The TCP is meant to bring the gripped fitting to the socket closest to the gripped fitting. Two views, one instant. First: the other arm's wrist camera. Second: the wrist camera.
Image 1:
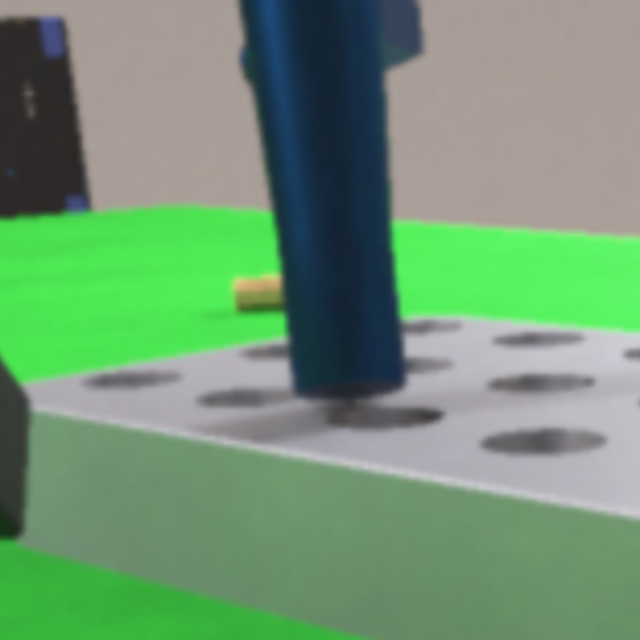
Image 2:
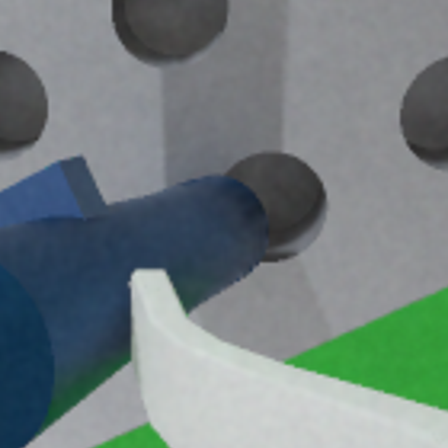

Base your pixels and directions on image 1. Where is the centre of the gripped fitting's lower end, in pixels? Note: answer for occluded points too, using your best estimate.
(350, 391)

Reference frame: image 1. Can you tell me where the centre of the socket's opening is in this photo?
(385, 417)

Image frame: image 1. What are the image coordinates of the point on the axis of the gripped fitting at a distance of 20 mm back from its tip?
(335, 240)

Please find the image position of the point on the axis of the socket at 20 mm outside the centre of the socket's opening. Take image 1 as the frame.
(374, 261)

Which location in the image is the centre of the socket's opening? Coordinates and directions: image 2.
(269, 207)

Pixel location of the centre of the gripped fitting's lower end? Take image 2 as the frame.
(217, 229)

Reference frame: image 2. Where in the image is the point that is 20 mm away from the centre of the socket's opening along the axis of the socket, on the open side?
(272, 238)

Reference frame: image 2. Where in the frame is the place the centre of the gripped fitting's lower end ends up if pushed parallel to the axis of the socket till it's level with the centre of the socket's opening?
(217, 225)

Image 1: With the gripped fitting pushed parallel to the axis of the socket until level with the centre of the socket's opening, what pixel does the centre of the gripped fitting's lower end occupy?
(352, 410)

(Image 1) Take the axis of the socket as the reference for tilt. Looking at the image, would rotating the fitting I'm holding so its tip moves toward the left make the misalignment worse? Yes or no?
No

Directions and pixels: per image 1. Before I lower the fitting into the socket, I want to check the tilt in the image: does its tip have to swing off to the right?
No

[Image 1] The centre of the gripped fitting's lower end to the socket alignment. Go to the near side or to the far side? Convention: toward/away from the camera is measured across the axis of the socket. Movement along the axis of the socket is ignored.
near side

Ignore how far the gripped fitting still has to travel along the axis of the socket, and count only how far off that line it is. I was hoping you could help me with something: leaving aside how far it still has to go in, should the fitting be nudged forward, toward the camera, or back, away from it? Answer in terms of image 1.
forward

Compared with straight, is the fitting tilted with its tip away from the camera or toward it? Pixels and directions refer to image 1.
It's tilted with its tip toward the camera.

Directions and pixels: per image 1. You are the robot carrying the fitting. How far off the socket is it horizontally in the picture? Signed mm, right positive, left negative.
-4.6 mm

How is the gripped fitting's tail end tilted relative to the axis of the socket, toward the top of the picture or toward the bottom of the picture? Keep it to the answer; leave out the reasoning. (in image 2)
up

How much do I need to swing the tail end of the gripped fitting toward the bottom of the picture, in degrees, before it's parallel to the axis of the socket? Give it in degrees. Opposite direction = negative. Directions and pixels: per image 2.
2.4
